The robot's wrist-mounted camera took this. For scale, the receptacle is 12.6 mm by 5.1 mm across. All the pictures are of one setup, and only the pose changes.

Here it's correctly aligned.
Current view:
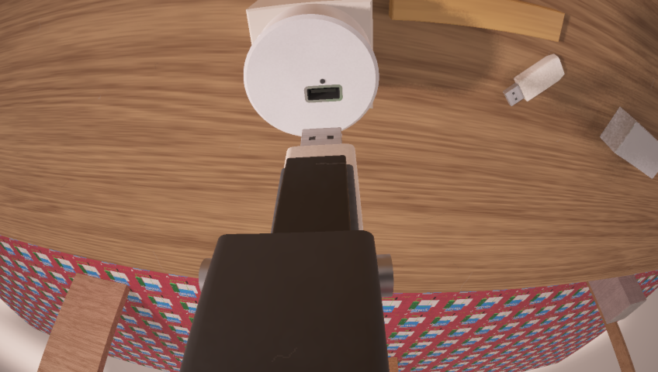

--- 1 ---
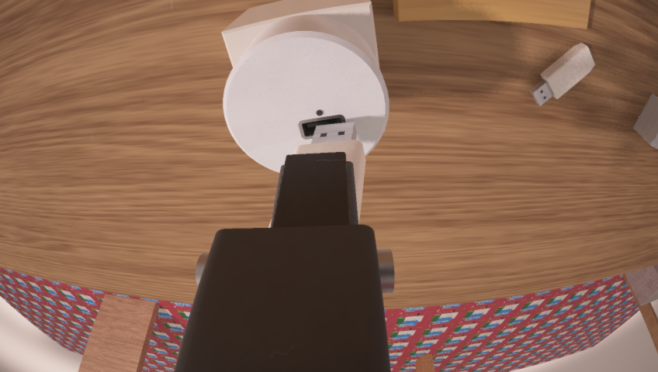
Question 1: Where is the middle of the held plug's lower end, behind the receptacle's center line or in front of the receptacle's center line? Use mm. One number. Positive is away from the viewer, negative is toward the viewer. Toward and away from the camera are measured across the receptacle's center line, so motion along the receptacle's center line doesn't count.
-0.7

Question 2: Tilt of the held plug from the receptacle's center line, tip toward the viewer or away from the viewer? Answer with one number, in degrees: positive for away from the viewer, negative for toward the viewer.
-3.3

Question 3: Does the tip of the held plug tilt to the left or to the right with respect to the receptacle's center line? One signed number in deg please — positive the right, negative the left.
+8.7

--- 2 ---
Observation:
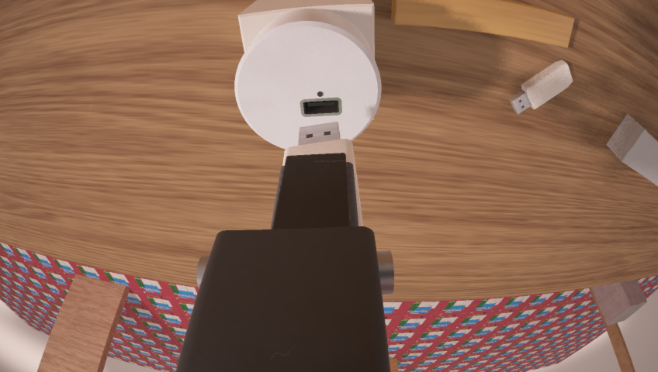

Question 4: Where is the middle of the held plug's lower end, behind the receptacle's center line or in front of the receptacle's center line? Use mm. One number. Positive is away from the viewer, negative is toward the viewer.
-1.5

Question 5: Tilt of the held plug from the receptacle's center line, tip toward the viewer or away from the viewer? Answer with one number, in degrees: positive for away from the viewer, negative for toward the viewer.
-2.2

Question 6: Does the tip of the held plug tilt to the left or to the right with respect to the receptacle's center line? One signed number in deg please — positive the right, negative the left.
-1.5

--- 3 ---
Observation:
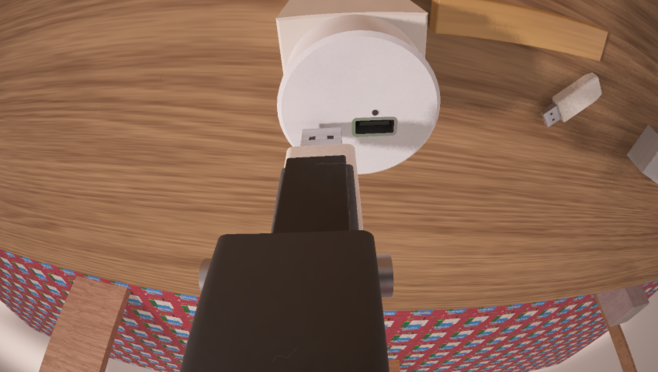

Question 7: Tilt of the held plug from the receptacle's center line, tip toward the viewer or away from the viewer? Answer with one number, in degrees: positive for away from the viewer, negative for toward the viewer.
0.0

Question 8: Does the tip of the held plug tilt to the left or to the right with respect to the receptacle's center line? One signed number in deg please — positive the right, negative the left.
0.0

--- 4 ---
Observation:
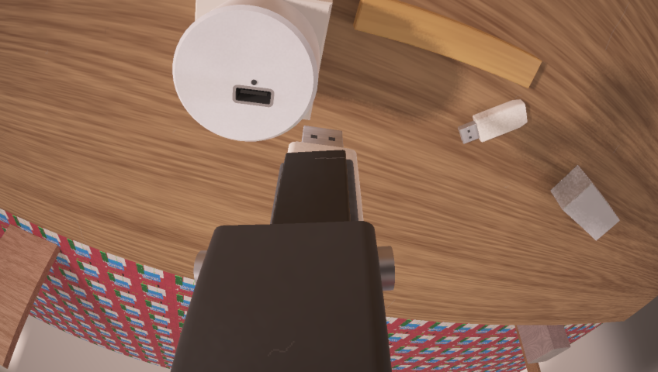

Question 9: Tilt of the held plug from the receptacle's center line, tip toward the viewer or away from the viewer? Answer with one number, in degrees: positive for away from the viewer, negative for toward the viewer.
0.0

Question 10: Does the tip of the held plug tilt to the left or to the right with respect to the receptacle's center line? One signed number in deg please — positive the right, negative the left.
0.0

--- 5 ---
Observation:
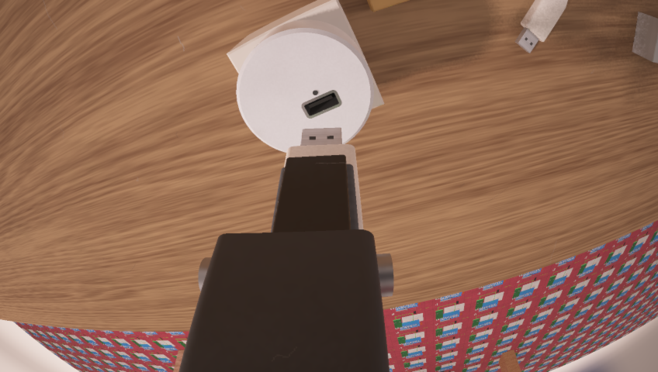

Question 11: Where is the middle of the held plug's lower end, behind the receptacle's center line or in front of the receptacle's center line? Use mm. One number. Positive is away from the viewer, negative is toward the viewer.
0.0

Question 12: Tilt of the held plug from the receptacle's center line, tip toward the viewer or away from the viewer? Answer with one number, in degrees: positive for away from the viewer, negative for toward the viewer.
-5.0

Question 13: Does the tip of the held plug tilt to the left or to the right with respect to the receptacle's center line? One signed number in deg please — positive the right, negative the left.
+0.9

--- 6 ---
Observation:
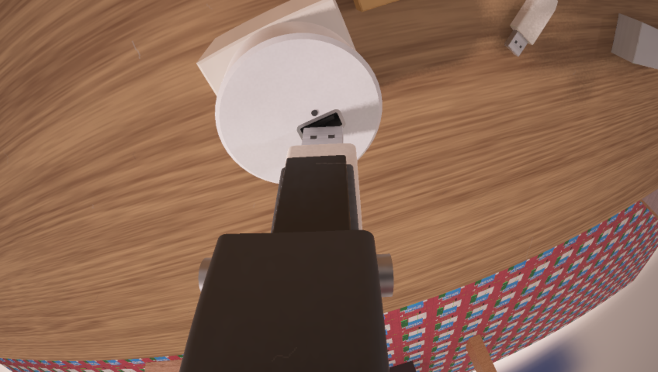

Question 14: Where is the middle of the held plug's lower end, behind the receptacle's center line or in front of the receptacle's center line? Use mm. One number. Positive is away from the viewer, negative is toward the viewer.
+1.6

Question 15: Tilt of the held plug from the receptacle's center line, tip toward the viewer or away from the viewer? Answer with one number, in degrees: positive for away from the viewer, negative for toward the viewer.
-1.7

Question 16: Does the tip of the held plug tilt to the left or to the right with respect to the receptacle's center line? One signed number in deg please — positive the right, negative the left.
+11.5

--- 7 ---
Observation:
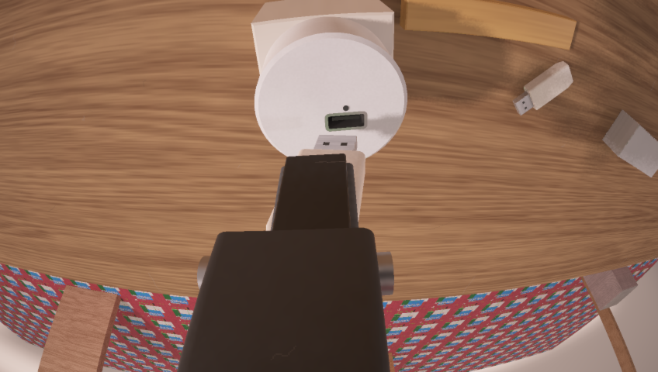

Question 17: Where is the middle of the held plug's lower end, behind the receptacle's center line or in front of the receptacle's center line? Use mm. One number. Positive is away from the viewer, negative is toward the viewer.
-0.7

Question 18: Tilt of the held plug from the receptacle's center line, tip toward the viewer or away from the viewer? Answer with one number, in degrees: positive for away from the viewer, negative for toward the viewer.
+6.6

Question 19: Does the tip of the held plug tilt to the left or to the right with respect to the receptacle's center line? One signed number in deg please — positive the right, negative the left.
+12.1
